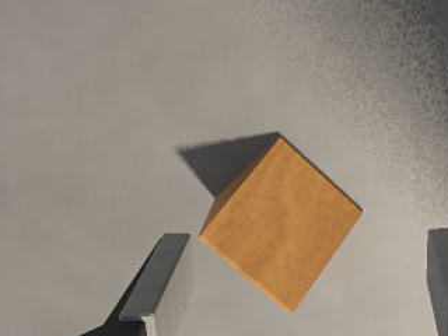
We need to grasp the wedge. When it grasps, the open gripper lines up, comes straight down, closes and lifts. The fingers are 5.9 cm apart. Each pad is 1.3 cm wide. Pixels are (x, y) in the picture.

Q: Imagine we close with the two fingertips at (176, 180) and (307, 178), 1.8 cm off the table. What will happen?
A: It slips out of the fingers as they lift.
